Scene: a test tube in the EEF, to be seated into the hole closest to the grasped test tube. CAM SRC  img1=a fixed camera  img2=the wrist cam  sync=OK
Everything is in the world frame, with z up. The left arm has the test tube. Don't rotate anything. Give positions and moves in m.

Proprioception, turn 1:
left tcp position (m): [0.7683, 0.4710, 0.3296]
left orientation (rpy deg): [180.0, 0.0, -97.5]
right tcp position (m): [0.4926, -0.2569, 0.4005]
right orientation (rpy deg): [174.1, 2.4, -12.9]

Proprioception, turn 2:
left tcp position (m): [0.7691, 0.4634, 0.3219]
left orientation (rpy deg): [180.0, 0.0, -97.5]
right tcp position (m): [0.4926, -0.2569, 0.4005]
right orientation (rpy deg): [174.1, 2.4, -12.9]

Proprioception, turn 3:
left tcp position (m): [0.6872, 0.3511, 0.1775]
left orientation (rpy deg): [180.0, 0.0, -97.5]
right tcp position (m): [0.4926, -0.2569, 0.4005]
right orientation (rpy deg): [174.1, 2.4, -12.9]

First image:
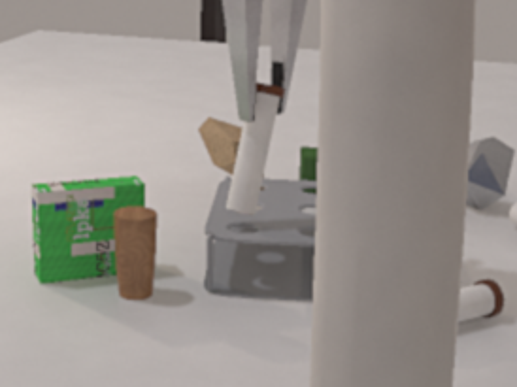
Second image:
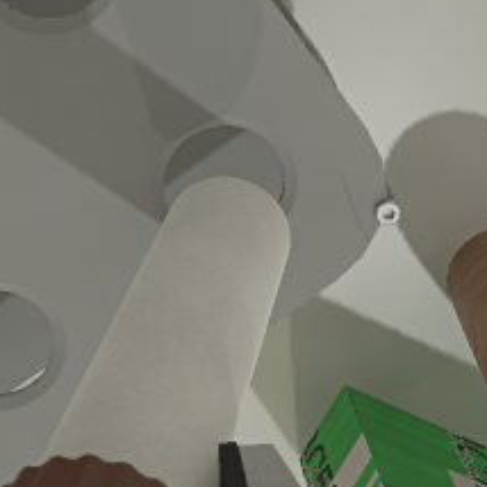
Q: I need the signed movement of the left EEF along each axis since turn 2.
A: [-0.0819, -0.1123, -0.1444]
